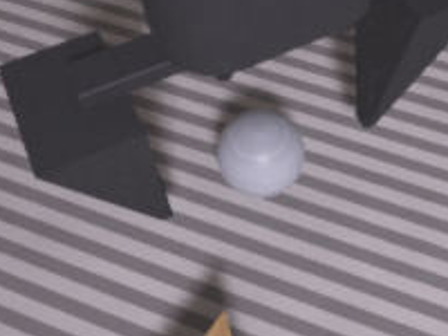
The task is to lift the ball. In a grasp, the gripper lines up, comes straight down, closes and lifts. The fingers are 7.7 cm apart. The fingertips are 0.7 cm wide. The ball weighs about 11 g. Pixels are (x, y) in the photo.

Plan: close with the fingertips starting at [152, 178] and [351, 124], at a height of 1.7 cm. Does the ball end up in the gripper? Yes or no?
Yes
